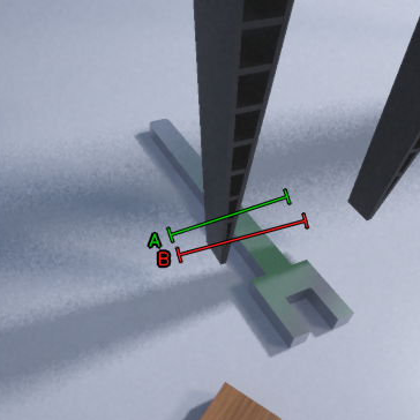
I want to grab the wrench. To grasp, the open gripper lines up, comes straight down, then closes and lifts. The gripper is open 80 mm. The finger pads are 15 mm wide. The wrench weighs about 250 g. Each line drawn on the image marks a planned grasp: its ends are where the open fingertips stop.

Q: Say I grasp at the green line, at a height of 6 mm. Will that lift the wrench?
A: Yes
